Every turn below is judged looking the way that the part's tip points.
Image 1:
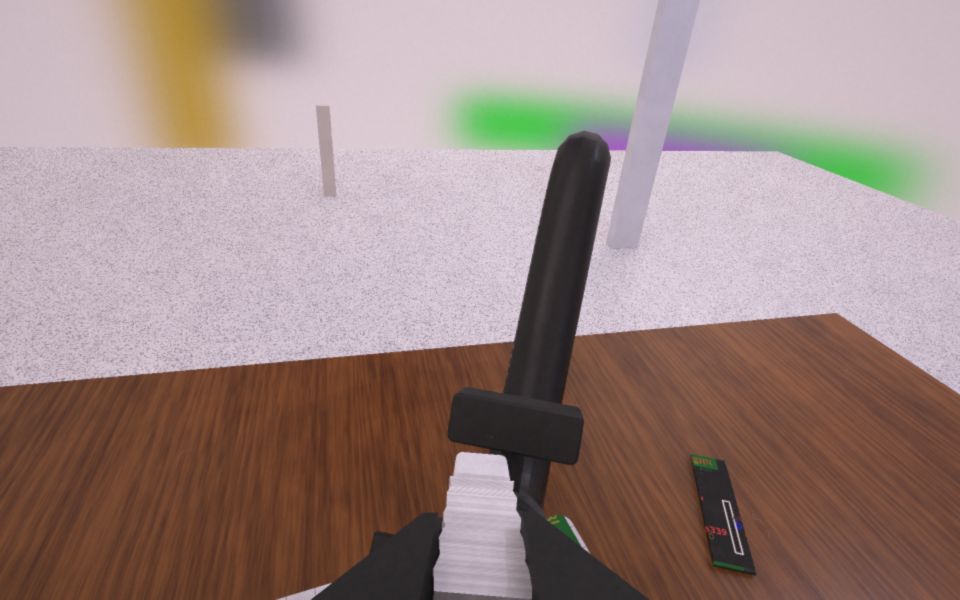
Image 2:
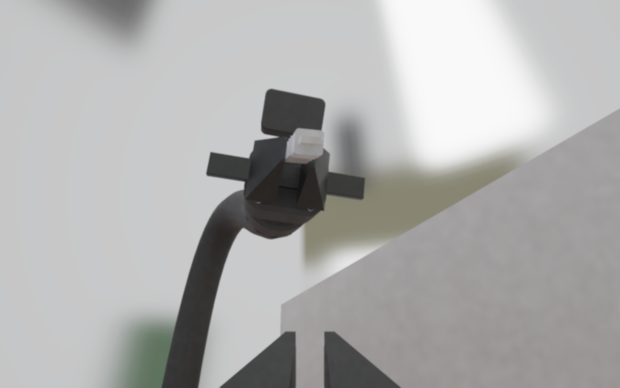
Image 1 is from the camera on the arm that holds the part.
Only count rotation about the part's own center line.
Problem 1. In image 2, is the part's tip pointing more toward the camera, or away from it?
Toward
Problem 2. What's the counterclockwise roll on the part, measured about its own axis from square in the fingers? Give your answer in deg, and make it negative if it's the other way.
-5
